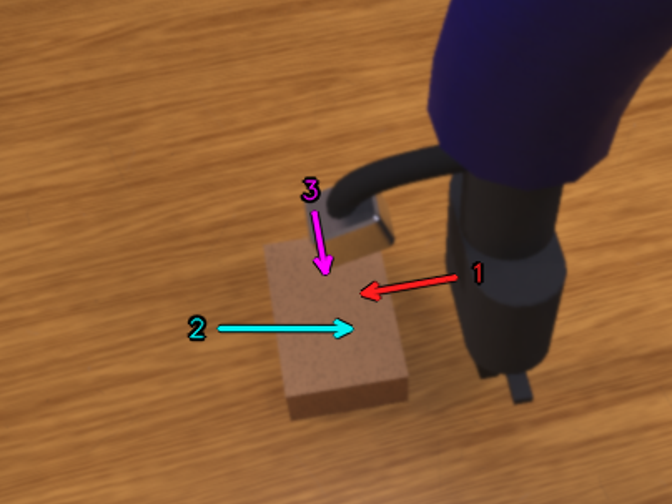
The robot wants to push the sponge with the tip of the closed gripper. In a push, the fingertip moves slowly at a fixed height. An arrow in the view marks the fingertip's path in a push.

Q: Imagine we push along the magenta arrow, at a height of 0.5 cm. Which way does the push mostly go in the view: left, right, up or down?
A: down

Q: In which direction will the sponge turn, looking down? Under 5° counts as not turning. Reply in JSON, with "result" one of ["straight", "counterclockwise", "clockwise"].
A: {"result": "straight"}
